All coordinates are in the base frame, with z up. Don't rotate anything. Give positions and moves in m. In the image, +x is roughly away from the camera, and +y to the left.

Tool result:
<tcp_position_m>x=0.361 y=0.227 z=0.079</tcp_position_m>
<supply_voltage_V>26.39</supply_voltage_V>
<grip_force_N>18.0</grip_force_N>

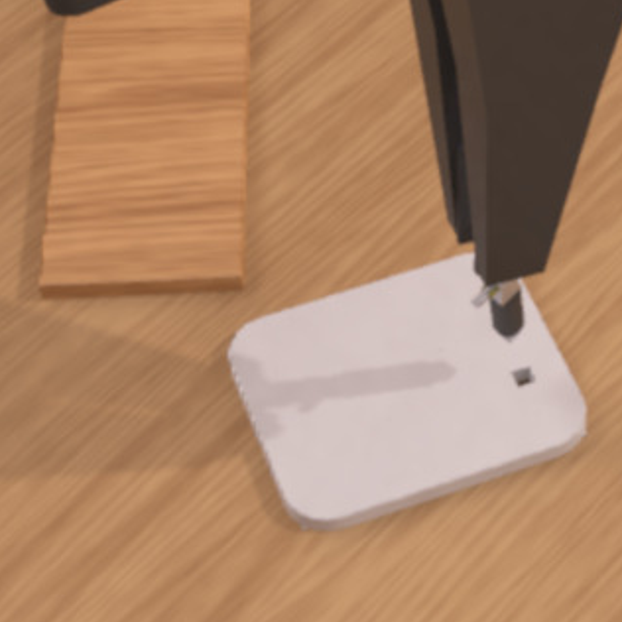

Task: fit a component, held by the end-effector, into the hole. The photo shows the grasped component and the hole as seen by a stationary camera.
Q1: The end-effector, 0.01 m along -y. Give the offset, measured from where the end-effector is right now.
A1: x=0.000 y=-0.010 z=0.000
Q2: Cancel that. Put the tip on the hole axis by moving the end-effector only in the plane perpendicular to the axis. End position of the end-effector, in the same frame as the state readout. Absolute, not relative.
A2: x=0.359 y=0.224 z=0.079
